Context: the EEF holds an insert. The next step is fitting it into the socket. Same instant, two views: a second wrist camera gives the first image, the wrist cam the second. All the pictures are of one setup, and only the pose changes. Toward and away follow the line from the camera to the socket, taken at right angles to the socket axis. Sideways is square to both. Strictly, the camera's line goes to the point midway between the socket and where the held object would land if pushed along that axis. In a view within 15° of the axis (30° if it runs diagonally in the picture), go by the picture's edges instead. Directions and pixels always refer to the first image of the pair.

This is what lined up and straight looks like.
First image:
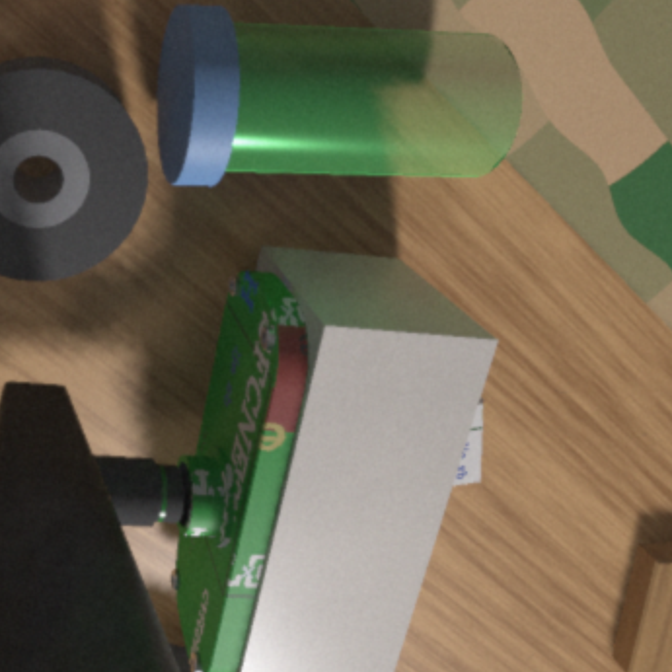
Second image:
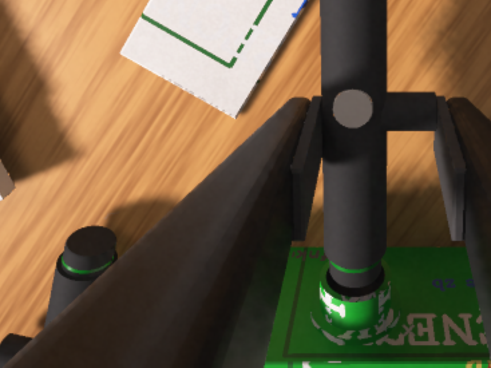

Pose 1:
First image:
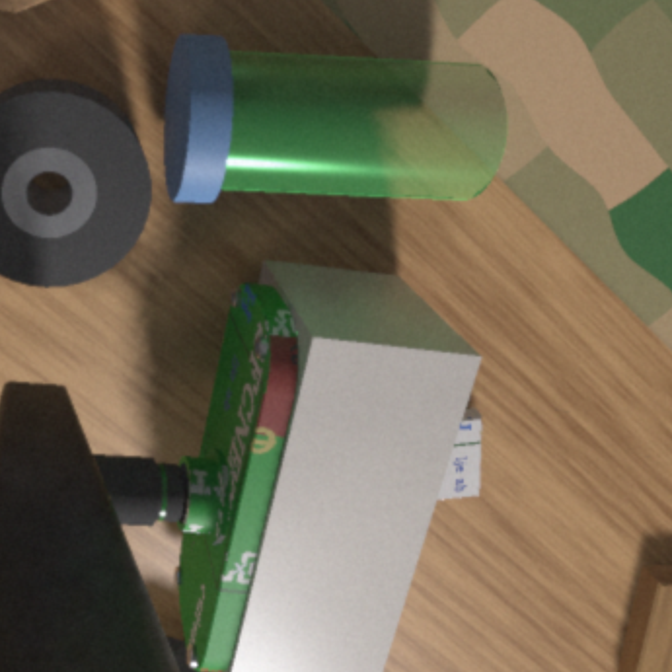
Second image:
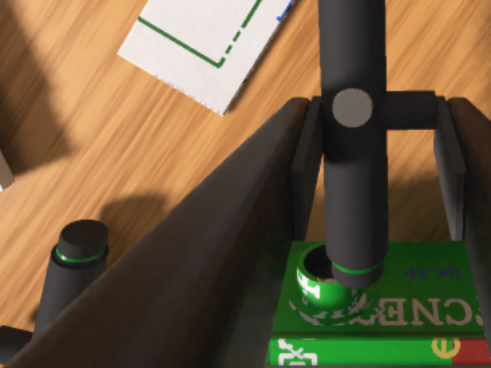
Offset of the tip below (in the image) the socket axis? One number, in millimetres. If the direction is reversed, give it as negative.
0.1

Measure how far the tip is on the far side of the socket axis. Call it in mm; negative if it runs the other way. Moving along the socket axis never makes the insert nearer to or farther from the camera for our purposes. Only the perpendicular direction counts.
-10.0

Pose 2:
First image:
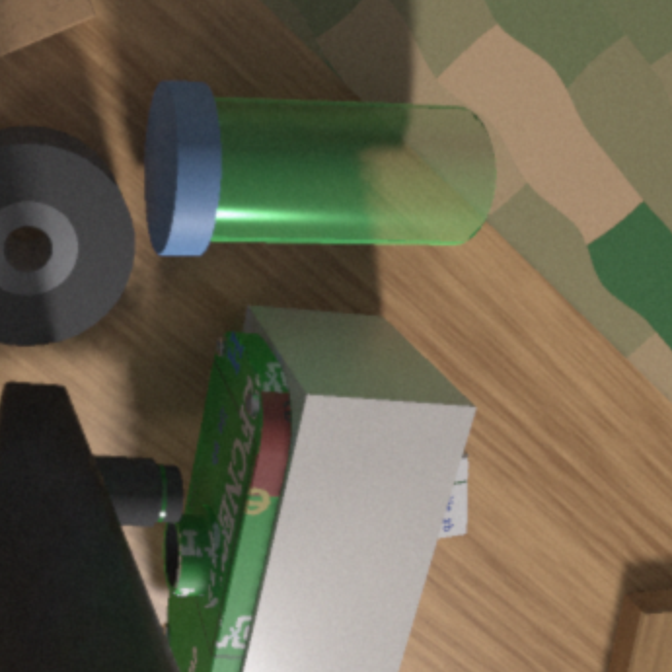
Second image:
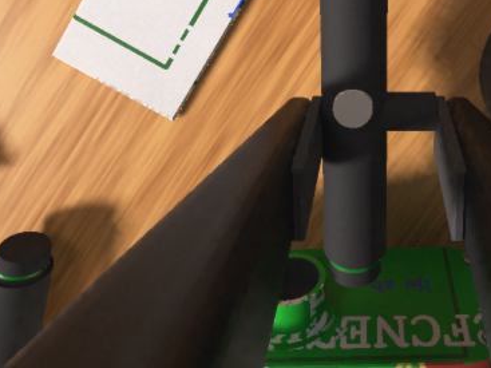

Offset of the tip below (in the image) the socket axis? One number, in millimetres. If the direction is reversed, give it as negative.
-11.0

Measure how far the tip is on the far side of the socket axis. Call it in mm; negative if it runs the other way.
-7.9

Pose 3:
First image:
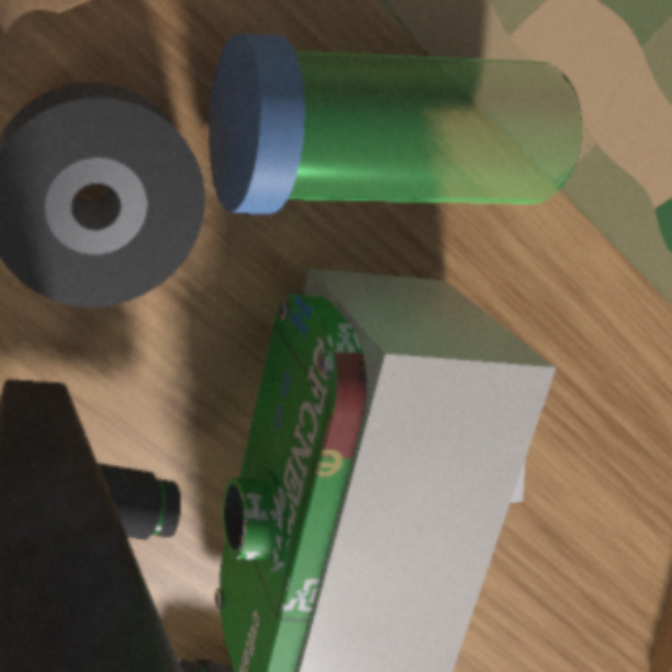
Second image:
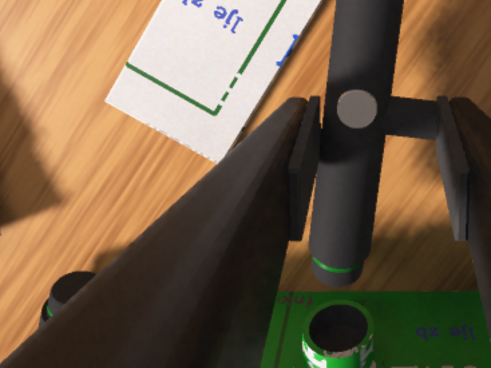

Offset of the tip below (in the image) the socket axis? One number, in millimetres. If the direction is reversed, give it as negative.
-0.8

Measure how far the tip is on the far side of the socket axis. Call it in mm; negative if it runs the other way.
1.4

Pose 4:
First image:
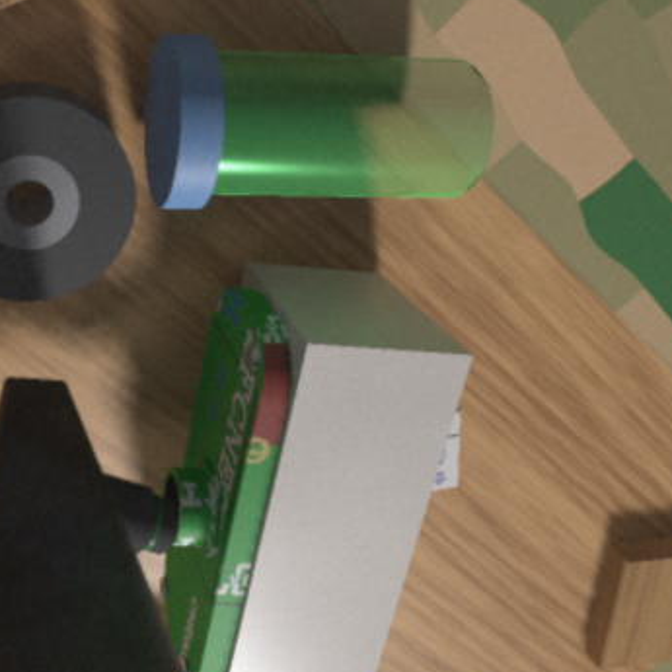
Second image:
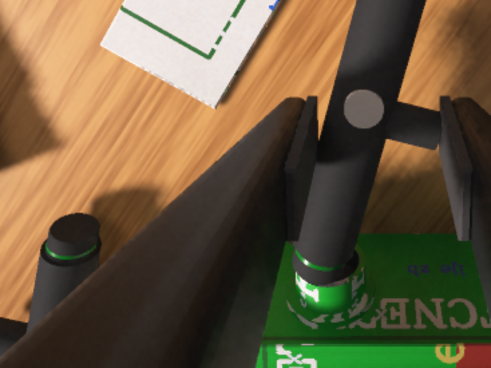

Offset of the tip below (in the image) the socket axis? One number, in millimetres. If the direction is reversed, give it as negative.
4.1

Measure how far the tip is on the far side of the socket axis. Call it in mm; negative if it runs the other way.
-0.9

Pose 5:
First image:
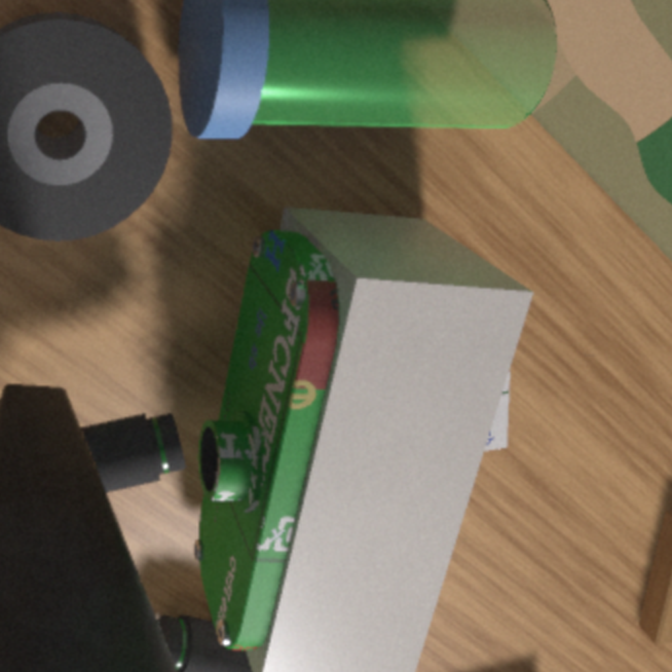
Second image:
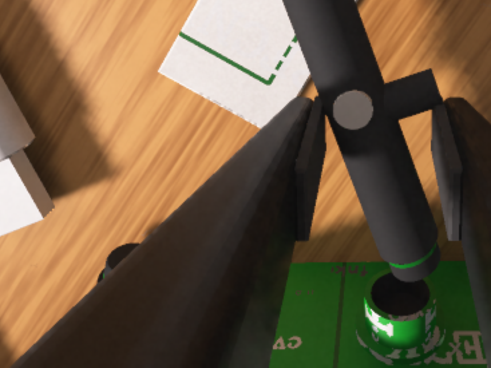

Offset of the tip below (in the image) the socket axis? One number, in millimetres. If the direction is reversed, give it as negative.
-3.1

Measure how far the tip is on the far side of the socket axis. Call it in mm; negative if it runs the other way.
-1.6
